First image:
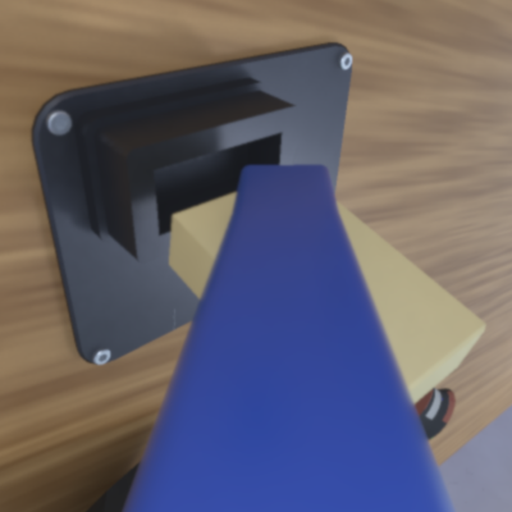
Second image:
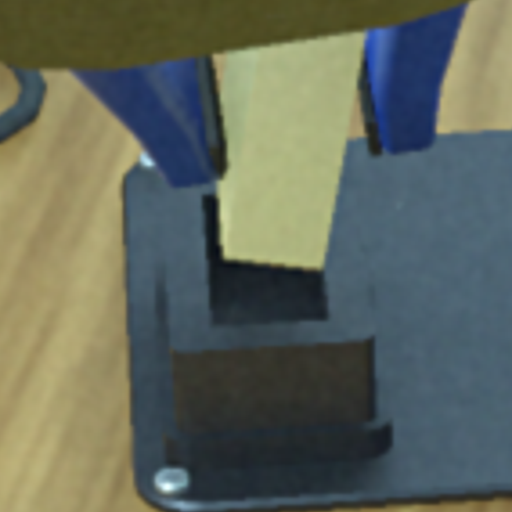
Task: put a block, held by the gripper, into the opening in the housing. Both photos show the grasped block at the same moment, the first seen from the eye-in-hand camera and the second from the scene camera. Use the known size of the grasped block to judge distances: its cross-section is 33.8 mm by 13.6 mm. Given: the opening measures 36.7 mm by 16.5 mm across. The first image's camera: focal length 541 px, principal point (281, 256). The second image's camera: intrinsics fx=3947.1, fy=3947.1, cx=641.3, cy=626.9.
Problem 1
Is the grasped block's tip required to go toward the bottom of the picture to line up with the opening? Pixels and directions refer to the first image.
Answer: No

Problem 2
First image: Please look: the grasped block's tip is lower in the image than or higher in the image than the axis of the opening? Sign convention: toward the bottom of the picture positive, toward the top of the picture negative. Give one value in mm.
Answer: 5

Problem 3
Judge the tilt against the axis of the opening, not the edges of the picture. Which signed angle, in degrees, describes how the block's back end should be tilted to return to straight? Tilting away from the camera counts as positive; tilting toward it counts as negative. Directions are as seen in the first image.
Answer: -8°

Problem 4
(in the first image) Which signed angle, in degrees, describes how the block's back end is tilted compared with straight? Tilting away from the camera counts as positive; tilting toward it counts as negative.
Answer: +8°

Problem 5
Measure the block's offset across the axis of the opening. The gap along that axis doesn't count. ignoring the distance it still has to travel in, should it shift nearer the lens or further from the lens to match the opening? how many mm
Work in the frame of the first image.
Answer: further from the lens, 4 mm

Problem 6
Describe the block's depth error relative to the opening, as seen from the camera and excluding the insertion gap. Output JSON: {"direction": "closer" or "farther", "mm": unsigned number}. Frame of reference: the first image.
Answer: {"direction": "closer", "mm": 4}

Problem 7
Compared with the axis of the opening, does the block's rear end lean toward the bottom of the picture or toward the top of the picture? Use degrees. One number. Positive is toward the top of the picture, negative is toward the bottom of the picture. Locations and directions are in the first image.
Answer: -9

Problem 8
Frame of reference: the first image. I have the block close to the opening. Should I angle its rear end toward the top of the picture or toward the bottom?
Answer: Top
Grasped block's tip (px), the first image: (234, 213)
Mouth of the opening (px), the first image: (223, 181)
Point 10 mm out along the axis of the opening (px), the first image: (250, 198)
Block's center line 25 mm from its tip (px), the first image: (311, 286)
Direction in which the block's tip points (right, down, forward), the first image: [-0.65, -0.62, 0.45]
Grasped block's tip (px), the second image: (266, 203)
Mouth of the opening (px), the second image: (264, 255)
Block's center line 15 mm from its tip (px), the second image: (282, 110)
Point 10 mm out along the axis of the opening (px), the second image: (260, 194)
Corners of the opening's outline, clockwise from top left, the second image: (201, 194), (314, 187), (329, 319), (211, 327)
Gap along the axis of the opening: 12 mm
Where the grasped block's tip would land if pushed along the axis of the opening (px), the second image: (270, 278)
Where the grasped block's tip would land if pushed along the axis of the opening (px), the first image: (202, 191)
